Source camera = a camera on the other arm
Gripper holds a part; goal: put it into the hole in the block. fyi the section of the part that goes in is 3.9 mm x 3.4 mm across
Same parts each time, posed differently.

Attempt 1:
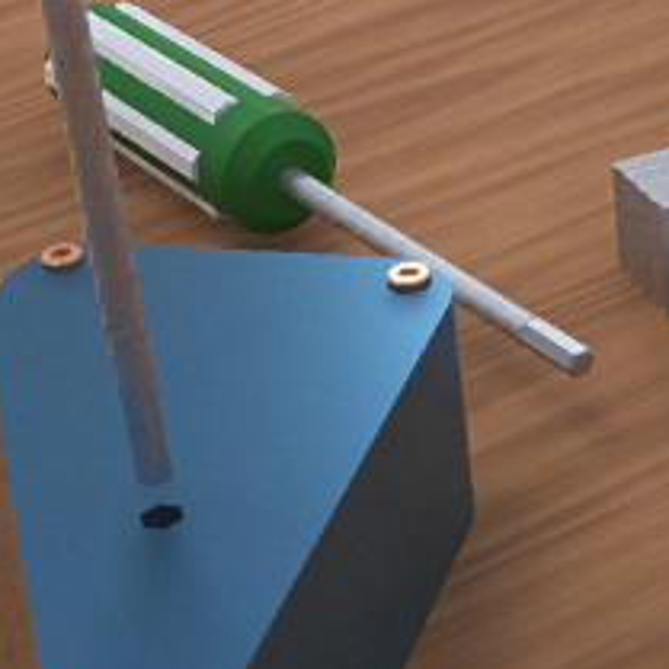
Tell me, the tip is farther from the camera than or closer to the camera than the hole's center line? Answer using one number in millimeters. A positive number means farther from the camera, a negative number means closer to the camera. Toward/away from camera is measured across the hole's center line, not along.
+4
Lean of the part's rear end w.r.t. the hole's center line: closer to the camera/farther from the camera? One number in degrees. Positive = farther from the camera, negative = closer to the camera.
-2
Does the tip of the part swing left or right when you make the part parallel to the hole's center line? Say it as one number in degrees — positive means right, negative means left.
-1
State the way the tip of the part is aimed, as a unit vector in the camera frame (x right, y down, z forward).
[0.11, 0.86, 0.50]
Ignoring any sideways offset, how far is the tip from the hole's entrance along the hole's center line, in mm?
2 mm

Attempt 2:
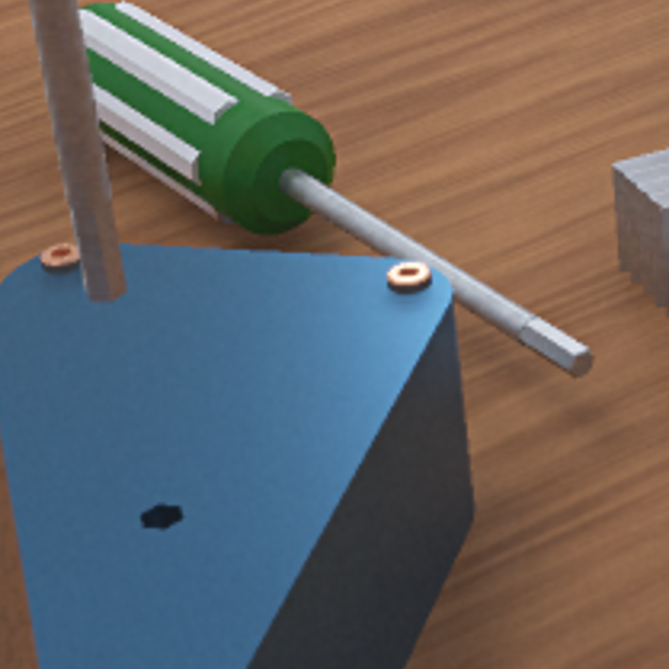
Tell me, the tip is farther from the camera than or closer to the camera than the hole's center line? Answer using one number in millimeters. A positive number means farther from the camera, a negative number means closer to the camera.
-7
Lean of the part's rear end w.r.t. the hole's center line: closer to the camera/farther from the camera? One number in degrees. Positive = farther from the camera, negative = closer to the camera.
-8
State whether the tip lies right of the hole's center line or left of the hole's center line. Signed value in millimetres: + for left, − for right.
+1
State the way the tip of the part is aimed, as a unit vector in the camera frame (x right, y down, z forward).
[0.08, 0.81, 0.59]
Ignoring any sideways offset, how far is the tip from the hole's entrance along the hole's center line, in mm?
28 mm

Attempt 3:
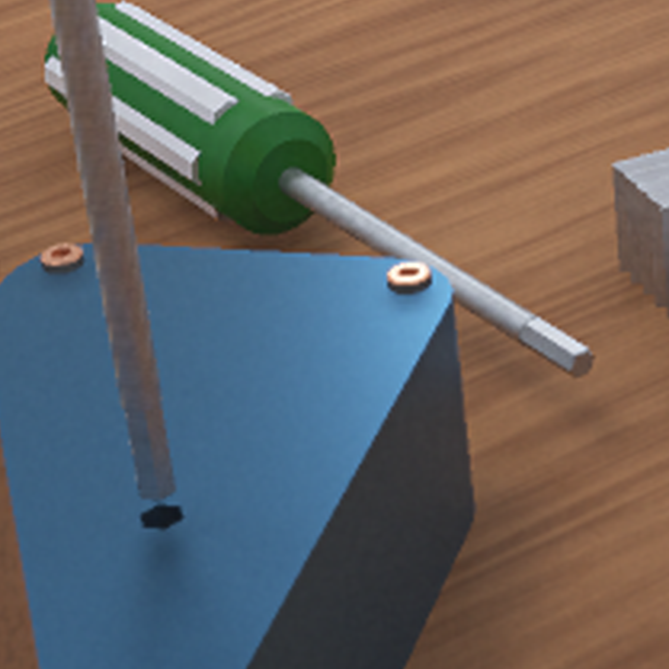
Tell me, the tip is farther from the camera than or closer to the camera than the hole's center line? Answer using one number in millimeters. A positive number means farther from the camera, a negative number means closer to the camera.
0
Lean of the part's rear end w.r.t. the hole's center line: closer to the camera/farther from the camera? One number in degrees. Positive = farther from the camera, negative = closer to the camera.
0
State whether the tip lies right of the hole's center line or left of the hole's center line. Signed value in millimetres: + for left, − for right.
0
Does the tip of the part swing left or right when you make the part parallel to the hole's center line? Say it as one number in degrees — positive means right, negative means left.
0
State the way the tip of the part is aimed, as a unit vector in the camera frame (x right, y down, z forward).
[0.10, 0.88, 0.47]
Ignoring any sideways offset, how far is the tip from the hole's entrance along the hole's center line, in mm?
3 mm

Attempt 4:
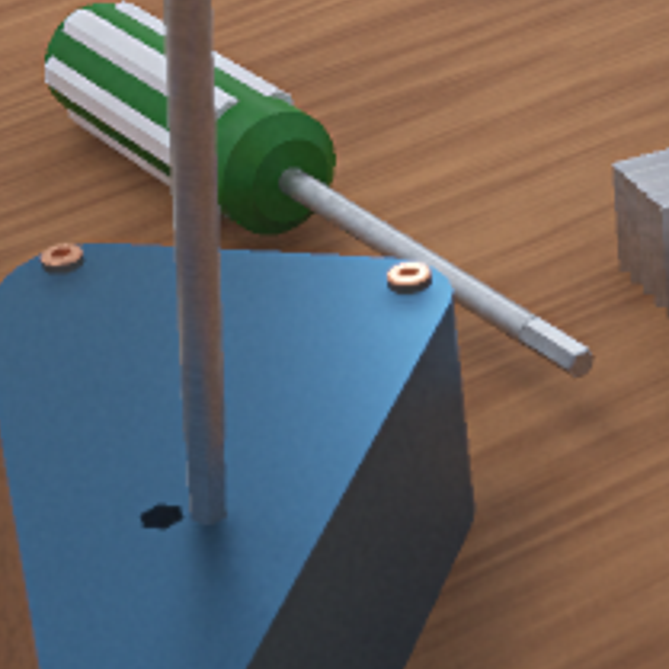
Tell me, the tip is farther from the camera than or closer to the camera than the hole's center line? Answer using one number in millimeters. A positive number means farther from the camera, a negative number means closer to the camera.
-2
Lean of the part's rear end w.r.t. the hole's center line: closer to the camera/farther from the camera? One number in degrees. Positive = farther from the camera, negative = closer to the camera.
-12
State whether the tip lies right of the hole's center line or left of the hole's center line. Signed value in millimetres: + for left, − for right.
-4
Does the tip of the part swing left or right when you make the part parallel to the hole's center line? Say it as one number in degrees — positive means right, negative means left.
+5
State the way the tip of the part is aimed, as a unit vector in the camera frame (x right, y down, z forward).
[-0.02, 0.77, 0.63]
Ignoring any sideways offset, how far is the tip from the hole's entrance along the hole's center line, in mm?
1 mm
